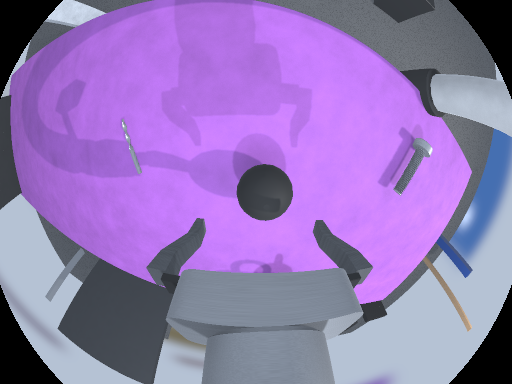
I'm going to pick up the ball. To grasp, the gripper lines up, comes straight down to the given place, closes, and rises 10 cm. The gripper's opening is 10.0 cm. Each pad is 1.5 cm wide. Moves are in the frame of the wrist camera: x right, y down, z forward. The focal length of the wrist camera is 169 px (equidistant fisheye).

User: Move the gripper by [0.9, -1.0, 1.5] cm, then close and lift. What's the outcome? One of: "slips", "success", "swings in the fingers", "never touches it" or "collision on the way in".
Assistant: never touches it

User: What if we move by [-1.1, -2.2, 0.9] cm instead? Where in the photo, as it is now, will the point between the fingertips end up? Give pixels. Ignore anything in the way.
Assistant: [248, 201]

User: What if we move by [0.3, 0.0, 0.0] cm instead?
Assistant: [263, 226]

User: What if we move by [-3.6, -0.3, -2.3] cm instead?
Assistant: [214, 228]

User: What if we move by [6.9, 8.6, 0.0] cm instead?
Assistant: [323, 299]

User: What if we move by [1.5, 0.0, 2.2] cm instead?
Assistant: [274, 222]

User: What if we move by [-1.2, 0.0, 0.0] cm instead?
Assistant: [247, 226]

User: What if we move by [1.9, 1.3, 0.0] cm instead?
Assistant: [280, 240]

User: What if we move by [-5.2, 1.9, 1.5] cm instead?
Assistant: [208, 241]
